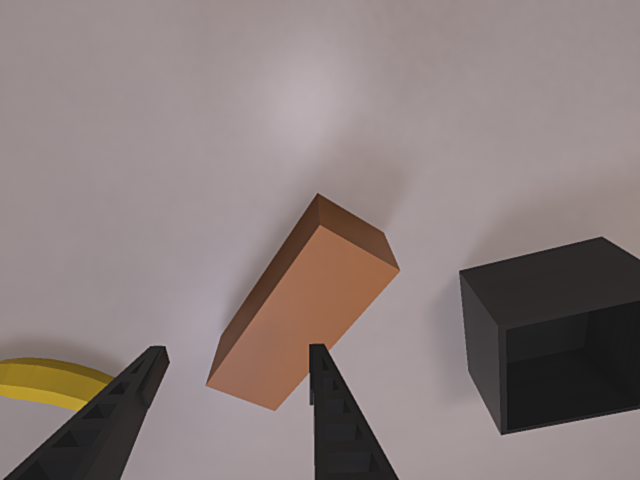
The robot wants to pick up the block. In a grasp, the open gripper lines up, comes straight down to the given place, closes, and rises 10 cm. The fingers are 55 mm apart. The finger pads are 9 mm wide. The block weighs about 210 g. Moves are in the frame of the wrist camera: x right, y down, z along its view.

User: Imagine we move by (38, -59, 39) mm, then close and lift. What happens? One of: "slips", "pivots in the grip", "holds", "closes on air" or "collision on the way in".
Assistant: slips

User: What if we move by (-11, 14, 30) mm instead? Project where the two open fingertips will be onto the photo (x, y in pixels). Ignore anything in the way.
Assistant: (172, 362) and (287, 360)

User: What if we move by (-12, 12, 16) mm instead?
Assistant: (156, 368) and (282, 366)

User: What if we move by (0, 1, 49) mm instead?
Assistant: (209, 324) and (312, 323)

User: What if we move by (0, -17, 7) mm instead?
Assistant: (176, 306) and (309, 305)
